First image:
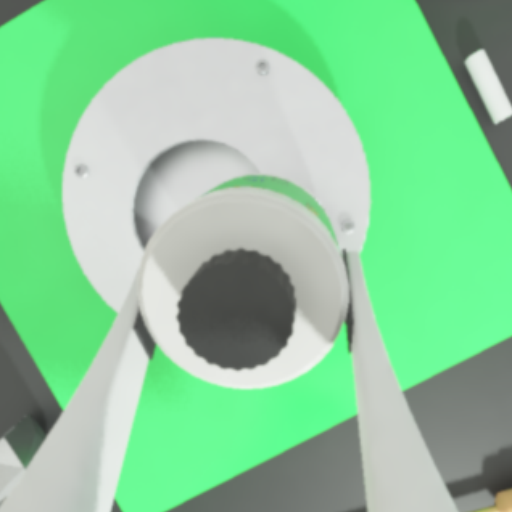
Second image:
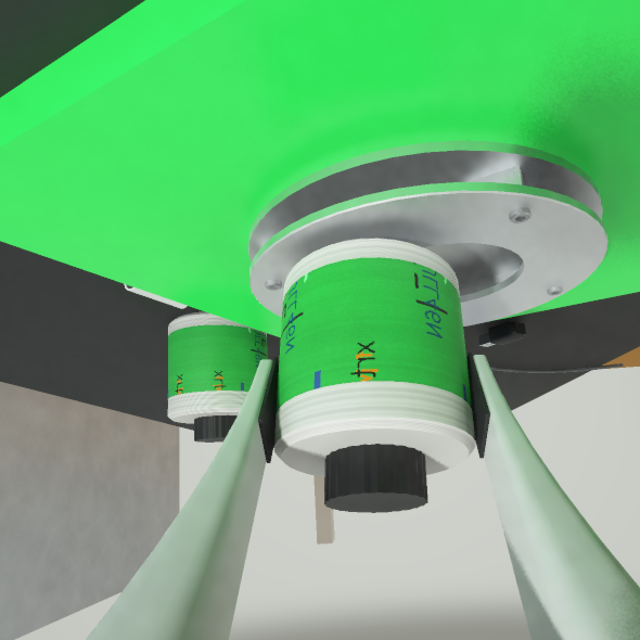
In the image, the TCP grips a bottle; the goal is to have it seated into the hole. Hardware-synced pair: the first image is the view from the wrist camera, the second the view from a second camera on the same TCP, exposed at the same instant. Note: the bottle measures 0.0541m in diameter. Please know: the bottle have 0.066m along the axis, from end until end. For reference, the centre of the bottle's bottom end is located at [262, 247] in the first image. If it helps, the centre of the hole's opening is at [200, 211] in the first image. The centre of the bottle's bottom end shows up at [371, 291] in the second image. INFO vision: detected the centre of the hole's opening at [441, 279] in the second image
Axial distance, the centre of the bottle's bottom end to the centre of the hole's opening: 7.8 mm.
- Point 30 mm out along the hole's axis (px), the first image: [173, 205]
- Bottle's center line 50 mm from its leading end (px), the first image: [245, 294]
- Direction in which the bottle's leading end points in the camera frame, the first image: [-0.02, -0.31, 0.95]
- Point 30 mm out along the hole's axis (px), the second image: [449, 364]
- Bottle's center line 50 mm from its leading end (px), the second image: [374, 443]
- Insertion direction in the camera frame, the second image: [-0.07, -0.98, 0.19]
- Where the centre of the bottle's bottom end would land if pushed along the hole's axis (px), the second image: [369, 267]
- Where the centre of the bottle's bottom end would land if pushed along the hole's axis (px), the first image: [265, 247]
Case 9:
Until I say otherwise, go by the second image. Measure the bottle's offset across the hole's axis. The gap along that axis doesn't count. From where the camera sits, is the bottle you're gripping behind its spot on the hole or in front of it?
In front
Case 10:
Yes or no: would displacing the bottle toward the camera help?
No
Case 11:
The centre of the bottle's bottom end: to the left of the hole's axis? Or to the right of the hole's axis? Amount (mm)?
Left, 23.2 mm
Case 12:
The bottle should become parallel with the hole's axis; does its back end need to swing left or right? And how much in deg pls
Right, 1°
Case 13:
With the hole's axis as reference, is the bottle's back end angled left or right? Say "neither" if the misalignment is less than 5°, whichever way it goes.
neither
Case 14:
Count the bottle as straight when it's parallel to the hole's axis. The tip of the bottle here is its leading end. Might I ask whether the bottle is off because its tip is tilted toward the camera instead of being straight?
No
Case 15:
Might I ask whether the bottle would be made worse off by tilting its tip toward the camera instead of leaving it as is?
No
